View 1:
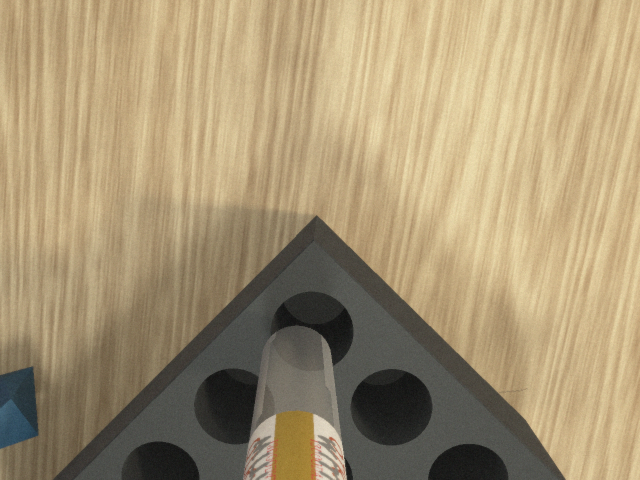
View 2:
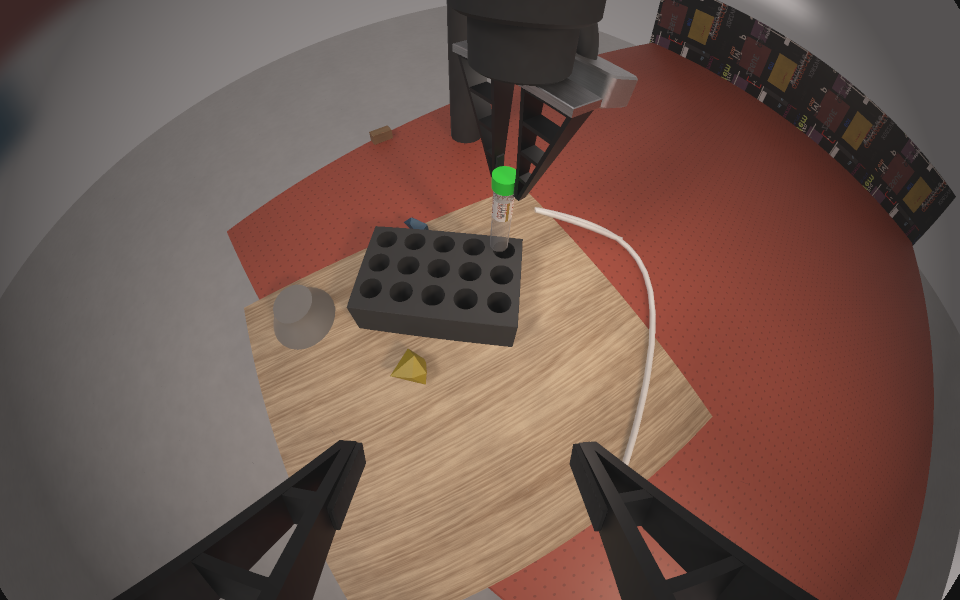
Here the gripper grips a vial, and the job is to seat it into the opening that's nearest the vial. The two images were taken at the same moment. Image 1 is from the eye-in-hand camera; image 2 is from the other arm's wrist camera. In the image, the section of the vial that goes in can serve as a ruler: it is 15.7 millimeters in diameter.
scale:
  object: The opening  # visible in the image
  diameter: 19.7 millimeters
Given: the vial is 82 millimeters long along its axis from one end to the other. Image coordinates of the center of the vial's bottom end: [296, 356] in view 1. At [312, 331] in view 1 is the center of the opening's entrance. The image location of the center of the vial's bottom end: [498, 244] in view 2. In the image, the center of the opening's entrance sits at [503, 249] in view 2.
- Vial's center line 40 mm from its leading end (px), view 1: [295, 452]
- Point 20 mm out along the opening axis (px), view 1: [309, 363]
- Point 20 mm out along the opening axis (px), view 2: [505, 235]
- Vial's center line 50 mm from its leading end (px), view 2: [502, 206]
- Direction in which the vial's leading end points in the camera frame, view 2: [-0.01, 0.47, 0.88]
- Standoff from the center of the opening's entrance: 6 mm
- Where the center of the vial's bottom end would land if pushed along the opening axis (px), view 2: [498, 249]
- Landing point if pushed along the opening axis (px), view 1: [298, 347]
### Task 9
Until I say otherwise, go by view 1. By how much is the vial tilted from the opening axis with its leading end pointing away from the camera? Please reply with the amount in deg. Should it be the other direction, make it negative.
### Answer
-2
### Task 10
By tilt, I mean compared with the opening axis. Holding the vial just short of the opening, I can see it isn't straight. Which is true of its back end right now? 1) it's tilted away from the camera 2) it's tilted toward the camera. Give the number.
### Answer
1
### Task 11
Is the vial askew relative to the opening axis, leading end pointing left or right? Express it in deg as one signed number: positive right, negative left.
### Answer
-3
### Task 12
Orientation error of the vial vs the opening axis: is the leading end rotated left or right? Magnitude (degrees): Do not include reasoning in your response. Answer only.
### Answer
Left, 3 degrees
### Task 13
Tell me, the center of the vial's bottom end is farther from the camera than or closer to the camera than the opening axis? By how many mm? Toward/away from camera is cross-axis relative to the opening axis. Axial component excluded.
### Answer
Farther, 4 mm
